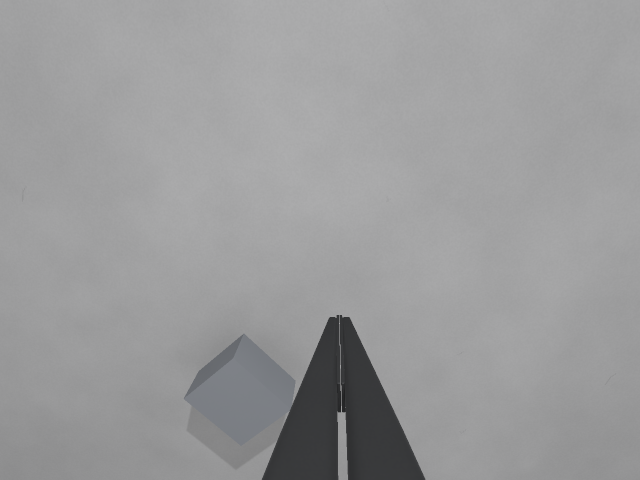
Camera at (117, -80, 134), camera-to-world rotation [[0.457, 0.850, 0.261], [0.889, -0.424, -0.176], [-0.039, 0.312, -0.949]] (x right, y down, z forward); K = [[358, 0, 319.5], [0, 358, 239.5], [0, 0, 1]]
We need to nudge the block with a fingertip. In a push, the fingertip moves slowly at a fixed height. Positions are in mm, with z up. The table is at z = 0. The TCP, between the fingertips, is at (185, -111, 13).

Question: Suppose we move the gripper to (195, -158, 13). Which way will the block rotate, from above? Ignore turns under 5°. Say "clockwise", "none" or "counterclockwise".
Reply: none

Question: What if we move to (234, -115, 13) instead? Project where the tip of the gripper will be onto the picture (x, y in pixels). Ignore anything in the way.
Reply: (383, 421)
